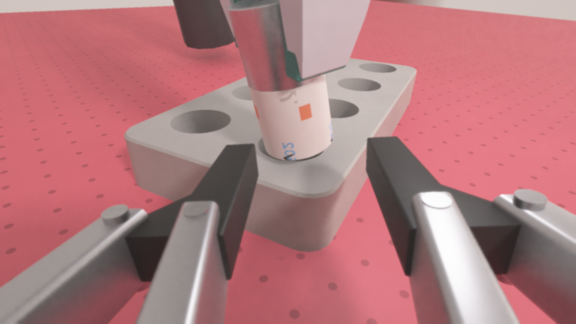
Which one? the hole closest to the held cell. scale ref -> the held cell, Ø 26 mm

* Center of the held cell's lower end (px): (298, 141)
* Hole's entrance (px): (291, 144)
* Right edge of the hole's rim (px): (325, 145)
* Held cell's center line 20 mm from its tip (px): (289, 92)
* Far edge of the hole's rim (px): (292, 130)
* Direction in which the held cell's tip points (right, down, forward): [0.19, 0.81, 0.55]
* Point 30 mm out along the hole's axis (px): (293, 70)
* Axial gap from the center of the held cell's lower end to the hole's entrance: 5.6 mm
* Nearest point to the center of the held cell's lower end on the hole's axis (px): (291, 132)
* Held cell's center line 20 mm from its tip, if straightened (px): (301, 89)
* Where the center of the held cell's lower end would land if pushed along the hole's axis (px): (298, 153)
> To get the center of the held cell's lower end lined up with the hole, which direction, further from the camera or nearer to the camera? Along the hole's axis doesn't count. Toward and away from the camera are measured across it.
Further
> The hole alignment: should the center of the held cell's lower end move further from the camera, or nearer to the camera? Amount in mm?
7.8 mm further
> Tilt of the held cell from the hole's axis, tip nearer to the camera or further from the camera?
Further
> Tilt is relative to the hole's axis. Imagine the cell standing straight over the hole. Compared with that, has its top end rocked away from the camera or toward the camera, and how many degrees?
Toward the camera, 4 degrees.
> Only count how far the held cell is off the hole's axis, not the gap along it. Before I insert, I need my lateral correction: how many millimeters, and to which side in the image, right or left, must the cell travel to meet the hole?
2.9 mm, left
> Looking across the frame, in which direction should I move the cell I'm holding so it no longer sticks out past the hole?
To the left.
